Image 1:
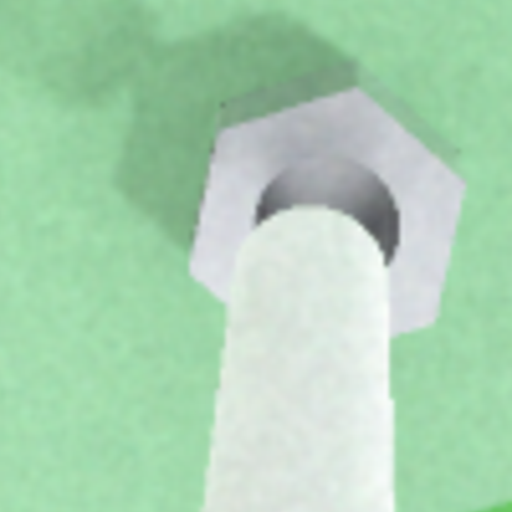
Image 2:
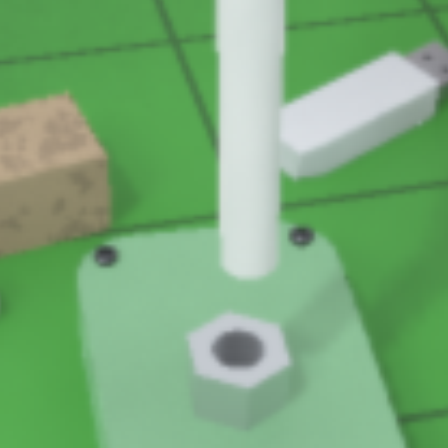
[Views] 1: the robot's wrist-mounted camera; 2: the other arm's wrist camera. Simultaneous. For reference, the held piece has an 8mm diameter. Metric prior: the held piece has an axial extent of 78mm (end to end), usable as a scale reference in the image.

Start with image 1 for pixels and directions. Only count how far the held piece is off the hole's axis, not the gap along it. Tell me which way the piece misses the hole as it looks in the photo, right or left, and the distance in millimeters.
Left, 1.0 millimeters

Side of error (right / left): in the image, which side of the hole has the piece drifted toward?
Left

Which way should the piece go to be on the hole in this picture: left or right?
right

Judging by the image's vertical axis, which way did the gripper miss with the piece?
Up

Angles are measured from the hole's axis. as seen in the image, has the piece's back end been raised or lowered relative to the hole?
it's been lowered.
